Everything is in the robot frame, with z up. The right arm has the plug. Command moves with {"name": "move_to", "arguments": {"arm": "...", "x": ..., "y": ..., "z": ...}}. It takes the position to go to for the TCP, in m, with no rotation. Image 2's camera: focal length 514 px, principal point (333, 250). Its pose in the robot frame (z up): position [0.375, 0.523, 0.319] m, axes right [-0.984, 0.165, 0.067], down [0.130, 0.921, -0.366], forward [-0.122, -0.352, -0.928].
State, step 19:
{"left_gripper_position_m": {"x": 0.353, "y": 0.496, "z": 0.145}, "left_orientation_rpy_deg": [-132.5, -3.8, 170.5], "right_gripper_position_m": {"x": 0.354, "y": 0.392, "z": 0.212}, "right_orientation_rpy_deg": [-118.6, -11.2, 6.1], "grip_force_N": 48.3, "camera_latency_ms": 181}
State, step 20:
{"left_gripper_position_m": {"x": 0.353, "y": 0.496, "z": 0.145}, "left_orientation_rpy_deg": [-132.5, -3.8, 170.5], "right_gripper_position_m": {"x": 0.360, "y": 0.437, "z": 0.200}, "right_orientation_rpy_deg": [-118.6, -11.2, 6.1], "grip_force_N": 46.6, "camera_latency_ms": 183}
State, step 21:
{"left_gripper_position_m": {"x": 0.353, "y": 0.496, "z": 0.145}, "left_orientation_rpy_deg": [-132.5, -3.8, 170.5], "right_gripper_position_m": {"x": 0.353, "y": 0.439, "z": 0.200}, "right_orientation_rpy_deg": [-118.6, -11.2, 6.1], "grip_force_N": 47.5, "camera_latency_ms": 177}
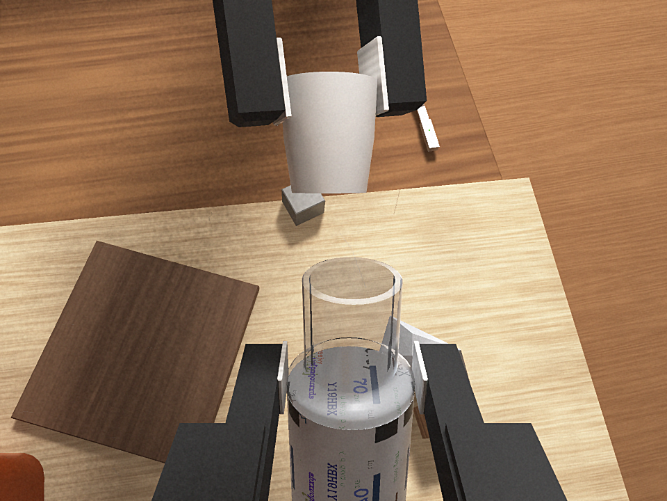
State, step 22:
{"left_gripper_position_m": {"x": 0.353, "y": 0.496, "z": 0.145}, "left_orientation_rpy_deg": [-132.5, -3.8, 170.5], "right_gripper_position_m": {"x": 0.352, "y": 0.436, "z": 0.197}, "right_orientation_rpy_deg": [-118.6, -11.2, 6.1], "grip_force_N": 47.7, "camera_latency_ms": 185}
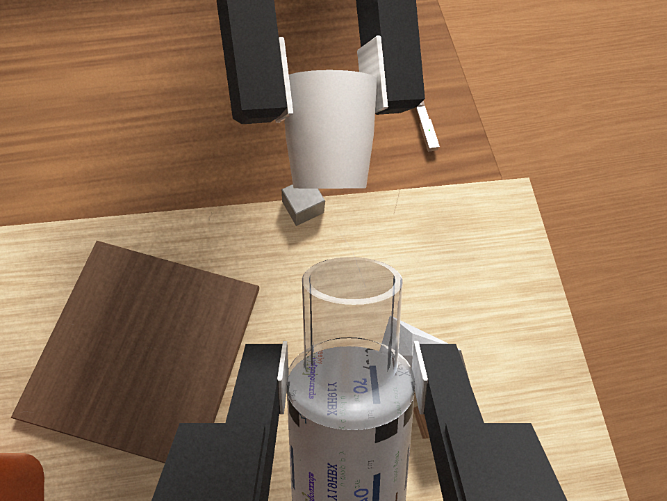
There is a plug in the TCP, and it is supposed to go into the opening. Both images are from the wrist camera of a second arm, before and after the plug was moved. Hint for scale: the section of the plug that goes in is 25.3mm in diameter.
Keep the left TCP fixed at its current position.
{"name": "move_to", "arguments": {"arm": "left", "x": 0.353, "y": 0.496, "z": 0.145}}
